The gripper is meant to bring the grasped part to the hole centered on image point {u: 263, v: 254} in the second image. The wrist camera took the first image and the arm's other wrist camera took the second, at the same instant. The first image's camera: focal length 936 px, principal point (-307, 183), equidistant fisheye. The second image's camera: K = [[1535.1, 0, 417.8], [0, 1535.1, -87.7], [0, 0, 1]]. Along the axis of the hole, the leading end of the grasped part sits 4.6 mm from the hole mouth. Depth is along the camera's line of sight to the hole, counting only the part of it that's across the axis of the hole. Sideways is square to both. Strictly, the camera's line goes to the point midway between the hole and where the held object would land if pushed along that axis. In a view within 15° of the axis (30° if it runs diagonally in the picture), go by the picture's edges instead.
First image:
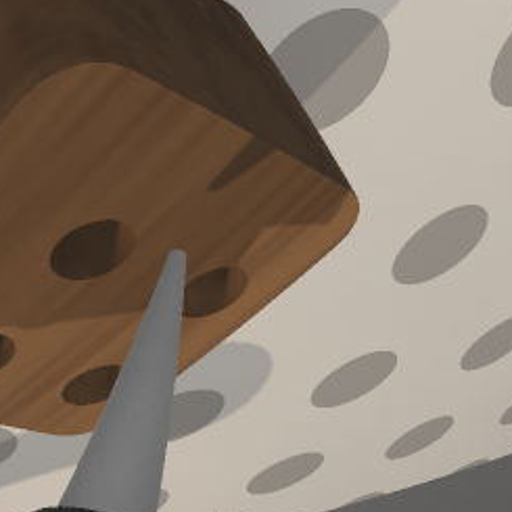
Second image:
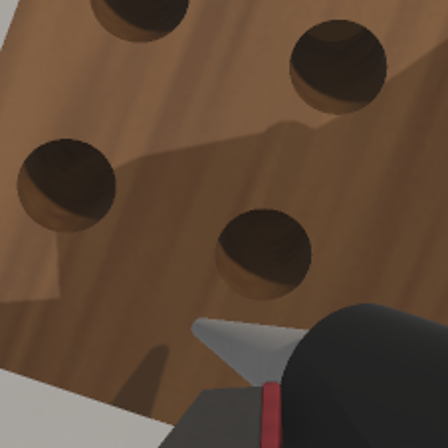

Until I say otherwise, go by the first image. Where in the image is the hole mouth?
(93, 251)

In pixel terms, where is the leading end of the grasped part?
(177, 255)

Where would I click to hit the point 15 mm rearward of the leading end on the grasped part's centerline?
(142, 397)

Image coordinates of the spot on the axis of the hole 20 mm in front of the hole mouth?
(153, 433)

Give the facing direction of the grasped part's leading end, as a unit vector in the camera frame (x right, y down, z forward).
[0.46, -0.74, 0.49]

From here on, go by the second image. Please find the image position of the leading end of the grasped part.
(200, 327)

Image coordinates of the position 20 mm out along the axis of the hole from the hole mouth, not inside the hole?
(256, 349)

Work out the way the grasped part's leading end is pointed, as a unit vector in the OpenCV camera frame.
[-0.53, 0.05, 0.85]

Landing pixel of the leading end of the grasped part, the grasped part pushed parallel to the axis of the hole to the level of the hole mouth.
(203, 306)

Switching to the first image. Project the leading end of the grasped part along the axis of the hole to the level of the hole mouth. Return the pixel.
(161, 217)

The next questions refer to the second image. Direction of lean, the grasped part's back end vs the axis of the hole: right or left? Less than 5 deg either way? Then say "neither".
Right

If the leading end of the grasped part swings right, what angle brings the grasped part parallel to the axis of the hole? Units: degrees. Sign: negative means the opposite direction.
+26

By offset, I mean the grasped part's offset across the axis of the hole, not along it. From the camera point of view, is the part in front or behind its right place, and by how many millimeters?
Behind, 5.6 mm

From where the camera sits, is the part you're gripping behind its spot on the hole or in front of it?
Behind

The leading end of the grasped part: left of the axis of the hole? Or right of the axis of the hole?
Left

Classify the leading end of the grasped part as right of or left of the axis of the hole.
Left

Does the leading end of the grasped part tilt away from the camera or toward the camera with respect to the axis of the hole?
Away
